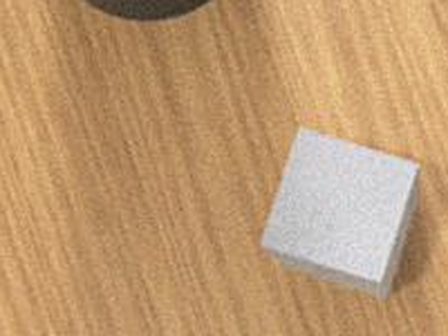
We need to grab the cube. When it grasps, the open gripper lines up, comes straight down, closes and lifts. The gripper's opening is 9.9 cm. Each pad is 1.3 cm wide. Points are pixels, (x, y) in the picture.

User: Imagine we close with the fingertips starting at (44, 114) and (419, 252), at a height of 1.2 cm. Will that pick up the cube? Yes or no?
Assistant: Yes
